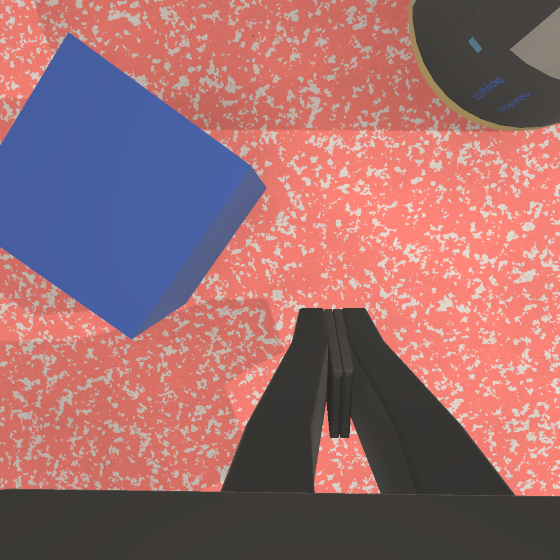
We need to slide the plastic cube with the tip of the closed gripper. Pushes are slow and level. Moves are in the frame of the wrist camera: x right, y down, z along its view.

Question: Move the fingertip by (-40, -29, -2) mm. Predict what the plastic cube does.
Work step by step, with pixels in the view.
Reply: The push goes from (331, 338) to (192, 238).
In the view, it goes mostly left.
The center of mass is at (140, 199).
The push's line passes through the center of mass.
Pushing left, through the center of mass, slides it with almost no turn.
Answer: It slides along with almost no turn.

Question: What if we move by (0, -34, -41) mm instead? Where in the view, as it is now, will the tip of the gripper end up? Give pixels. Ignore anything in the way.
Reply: (358, 187)

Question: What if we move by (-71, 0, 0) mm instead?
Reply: (86, 338)

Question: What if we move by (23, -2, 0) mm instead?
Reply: (410, 331)

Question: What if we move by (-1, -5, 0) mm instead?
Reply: (328, 322)

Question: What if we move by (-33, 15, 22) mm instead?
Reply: (227, 373)

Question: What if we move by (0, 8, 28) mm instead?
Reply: (321, 350)

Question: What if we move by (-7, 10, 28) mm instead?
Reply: (302, 356)
